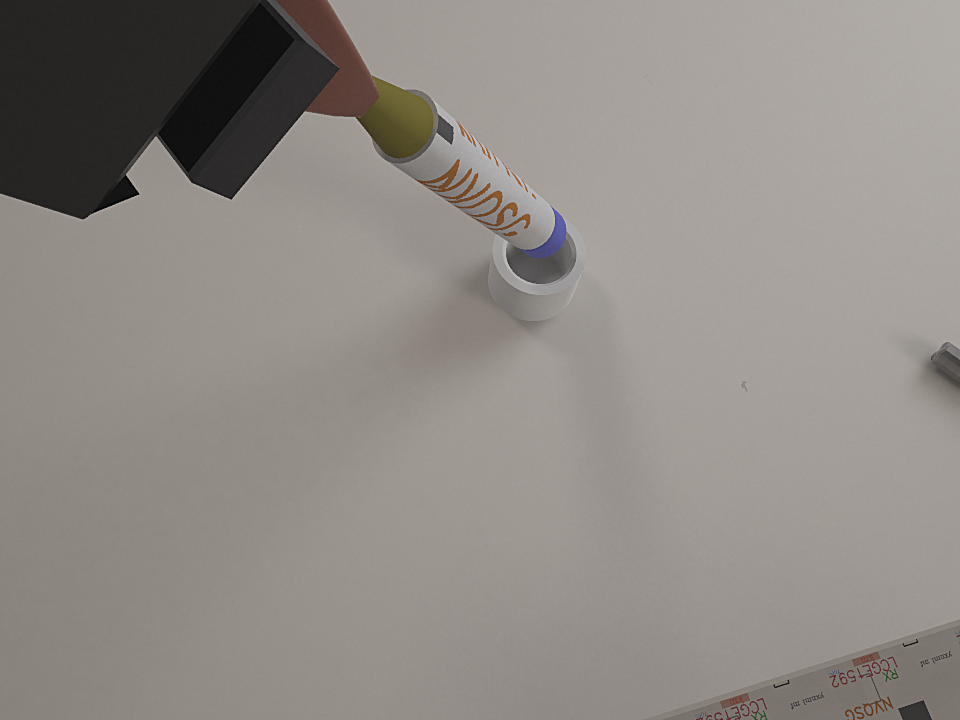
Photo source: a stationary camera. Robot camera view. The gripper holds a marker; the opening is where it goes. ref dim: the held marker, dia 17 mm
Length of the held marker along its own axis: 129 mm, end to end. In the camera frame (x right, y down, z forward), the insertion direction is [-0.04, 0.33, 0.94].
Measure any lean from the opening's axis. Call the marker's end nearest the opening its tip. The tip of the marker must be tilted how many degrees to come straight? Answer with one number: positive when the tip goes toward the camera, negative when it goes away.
+20.0°

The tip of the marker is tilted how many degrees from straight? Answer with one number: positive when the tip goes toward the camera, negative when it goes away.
-20.0°
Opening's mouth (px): (539, 252)
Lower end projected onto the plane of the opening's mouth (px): (538, 248)
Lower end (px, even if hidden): (542, 233)
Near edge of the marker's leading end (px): (539, 255)
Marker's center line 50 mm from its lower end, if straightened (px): (566, 143)
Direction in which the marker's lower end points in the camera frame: [0.41, 0.10, 0.91]

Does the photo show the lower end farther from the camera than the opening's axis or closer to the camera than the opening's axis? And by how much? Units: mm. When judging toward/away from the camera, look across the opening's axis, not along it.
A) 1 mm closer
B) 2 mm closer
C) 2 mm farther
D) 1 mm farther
D

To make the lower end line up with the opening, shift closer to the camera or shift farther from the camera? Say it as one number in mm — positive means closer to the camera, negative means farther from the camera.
1
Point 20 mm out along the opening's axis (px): (547, 222)
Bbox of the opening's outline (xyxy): [506, 222, 572, 282]
